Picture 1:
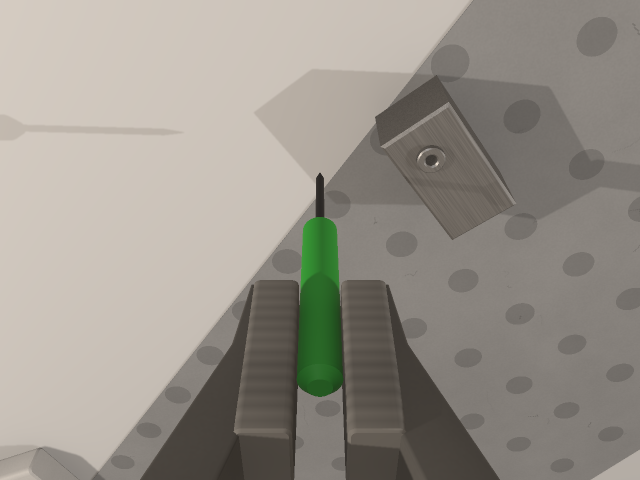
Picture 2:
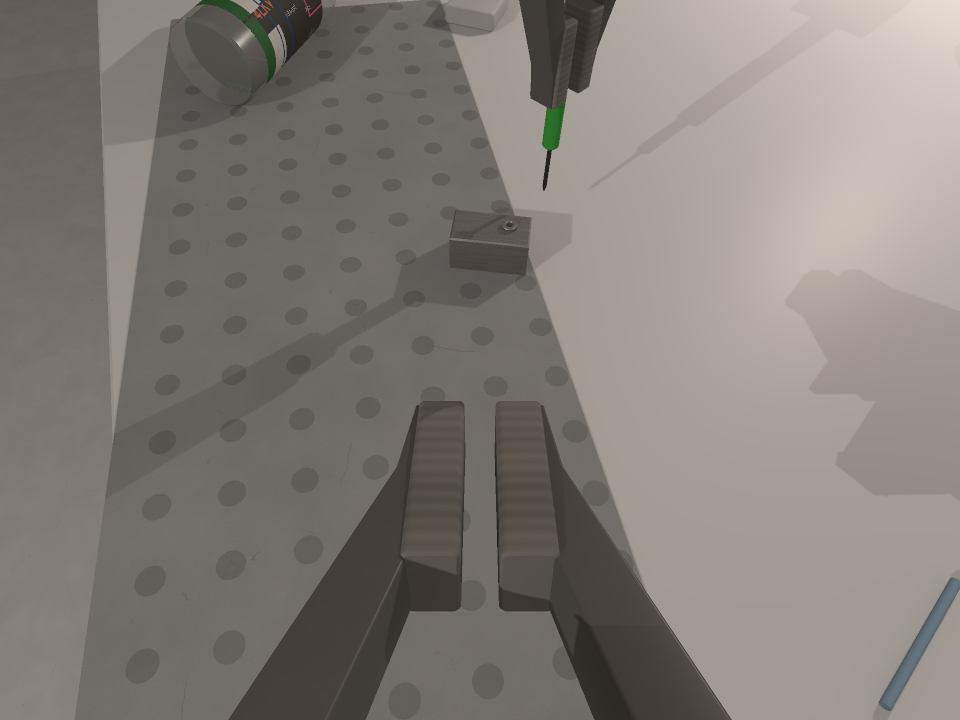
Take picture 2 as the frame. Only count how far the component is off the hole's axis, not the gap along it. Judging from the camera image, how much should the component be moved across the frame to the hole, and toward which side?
17 mm toward the left

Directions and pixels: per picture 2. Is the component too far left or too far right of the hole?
right

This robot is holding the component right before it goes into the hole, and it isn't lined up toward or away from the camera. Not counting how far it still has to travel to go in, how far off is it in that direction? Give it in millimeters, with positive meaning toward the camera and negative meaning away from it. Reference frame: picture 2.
-29 mm

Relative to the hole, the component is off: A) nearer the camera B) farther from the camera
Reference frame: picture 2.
B

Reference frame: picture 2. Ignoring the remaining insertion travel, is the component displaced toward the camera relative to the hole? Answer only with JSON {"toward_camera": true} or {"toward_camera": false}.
{"toward_camera": false}
